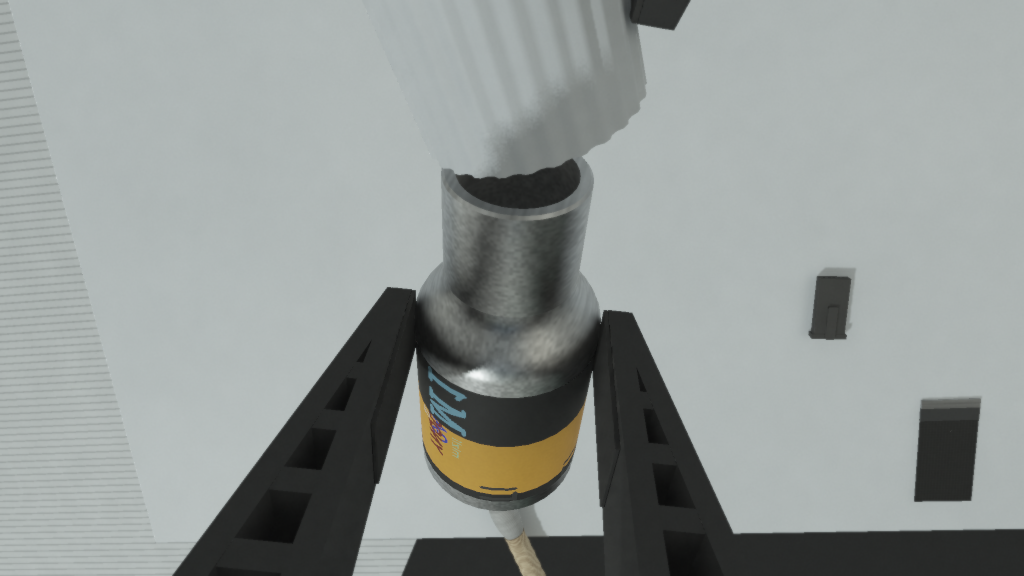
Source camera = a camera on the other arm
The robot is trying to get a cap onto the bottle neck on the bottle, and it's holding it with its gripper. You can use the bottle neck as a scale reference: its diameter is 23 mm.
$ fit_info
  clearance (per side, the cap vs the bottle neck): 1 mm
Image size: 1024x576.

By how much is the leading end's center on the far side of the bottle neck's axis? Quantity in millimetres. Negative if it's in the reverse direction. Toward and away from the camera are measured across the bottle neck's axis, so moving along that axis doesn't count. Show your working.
Leading end at (532, 108), bottle neck at (518, 170)
Gap along the axis ≈ 11.3 mm
Pushed straight on, it lands at (527, 177)
Its miss has a component of 5.8 px nearer to the camera
Scale that way ≈ 3.78 px/mm
Offset = 5.8 / 3.78 = 1.5 mm
Final answer: -1.5
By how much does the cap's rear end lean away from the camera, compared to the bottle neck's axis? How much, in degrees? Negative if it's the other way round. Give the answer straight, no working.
-1
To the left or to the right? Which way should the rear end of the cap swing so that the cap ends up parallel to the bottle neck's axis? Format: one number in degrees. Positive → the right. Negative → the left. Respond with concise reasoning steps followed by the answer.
Leading end at (532, 108)
10 mm back along its center line: (512, 39)
If it were straight, that would be at (538, 36)
The difference has a component of 26.2 px to the left
At about 7.91 px/mm, that's 26.2 / 7.91 = 3.3 mm
Its rear end leans asin(3.3 / 10) = 19° that way, so its leading end points to the right
Final answer: 19
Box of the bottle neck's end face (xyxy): [444, 132, 591, 215]
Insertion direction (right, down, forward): [-0.06, 0.72, 0.69]
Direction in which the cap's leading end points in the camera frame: [0.28, 0.69, 0.67]
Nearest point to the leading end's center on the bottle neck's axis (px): (522, 102)
